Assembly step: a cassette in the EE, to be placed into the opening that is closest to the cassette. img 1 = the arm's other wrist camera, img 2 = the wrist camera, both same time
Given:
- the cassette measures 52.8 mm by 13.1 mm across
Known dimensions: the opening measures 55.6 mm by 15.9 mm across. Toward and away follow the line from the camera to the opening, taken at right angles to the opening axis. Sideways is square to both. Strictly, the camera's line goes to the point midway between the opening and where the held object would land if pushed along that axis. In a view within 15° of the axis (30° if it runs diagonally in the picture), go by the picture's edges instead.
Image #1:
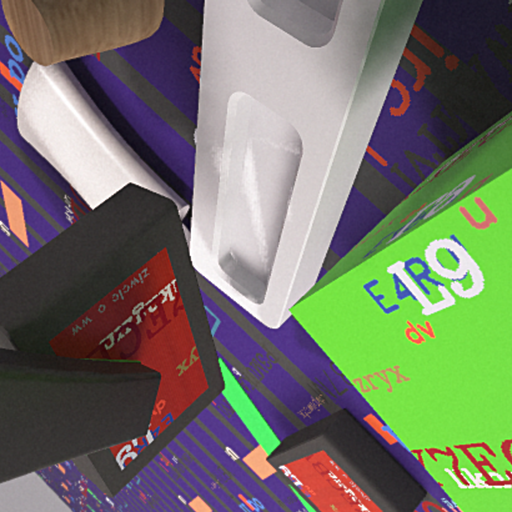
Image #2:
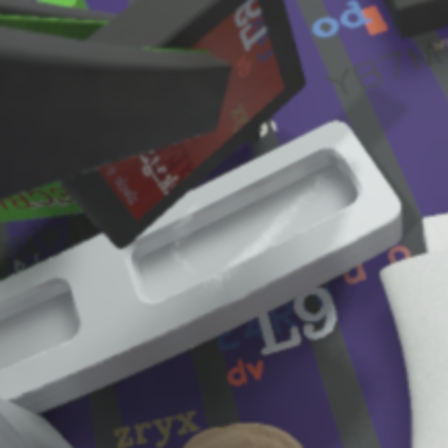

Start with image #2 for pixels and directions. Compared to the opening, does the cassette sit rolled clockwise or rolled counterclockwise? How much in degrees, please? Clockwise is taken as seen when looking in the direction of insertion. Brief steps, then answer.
Across its leading end, its midline runs from [105, 232] to [287, 71]
Matched to the opening, that would run from [88, 202] to [311, 94]
So it's rolled about 20° counterclockwise
=> counterclockwise, 20°

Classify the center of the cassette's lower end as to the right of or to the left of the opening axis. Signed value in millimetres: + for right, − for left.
-0.3

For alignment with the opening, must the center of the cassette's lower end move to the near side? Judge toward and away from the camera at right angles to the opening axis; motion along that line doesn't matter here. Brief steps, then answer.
Image #2: leading end at [199, 149], opening at [241, 224]
Image #1: leading end at [184, 298], opening at [248, 215]
Let g be the gap along the axis, d the offset away from image #2's camera, and s the offset to the right in image #2
s ≈ -0.3 mm
In image #2 it looks 17.8 mm out along the axis: 0.52 g + 0.86 d = 17.8
In image #1 it looks 20.3 mm out along the axis: 0.83 g - 0.25 d + 0.49 s = 20.3
Solving: g = 26.1 mm, d = 4.9 mm
=> yes

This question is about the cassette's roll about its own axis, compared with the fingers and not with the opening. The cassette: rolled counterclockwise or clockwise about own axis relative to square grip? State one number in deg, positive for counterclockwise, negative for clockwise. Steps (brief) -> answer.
Across its leading end, its midline runs from [105, 232] to [287, 71]
Square in the fingers, that would run from [113, 240] to [278, 65]
So it's rolled about 6° clockwise
=> -6

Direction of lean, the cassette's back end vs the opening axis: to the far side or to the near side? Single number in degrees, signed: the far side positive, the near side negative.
0
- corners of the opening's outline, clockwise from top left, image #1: [234, 91], [300, 136], [258, 304], [213, 269]
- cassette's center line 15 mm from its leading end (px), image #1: [131, 343]
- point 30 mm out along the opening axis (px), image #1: [153, 296]
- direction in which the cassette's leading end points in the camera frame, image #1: [0.69, -0.64, 0.34]
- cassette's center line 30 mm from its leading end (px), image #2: [150, 53]
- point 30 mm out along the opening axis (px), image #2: [204, 155]
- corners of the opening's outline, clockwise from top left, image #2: [125, 249], [331, 147], [363, 195], [145, 303]
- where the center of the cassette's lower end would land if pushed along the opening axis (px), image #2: [231, 209]
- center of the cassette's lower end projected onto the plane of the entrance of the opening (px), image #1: [266, 227]

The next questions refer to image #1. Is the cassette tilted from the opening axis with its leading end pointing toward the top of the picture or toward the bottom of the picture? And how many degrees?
0°
